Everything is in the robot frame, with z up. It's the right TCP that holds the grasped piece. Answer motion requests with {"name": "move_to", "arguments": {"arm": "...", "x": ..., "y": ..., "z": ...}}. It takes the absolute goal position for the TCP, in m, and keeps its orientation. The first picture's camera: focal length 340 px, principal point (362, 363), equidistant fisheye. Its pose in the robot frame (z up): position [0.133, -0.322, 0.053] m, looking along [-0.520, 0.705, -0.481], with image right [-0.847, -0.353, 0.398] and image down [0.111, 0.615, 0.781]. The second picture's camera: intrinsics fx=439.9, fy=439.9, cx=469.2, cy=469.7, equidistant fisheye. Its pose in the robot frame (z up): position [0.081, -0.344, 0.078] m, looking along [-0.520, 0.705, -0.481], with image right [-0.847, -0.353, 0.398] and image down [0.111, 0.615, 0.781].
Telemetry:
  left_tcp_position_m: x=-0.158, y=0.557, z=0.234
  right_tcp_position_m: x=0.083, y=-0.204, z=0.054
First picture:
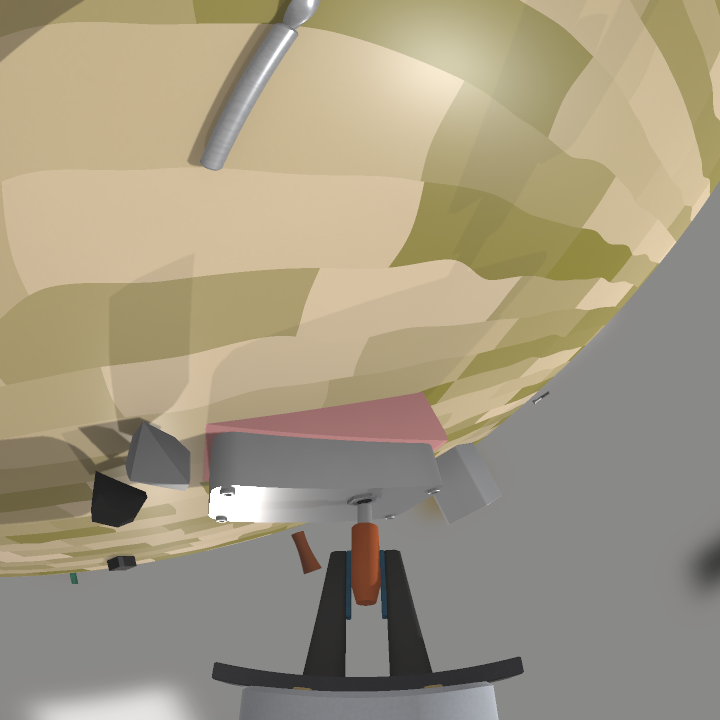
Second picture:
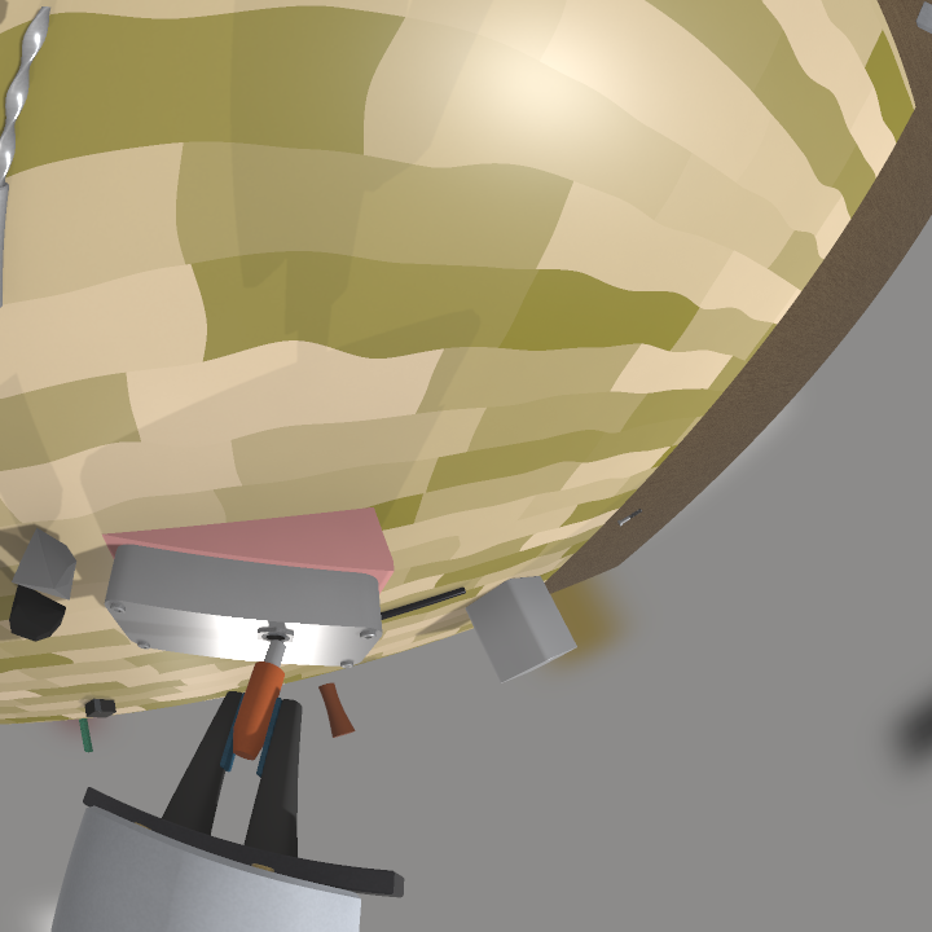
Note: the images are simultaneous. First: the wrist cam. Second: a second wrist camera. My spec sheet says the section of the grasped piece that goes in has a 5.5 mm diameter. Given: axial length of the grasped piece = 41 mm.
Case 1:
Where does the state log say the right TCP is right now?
x=0.083, y=-0.204, z=0.054
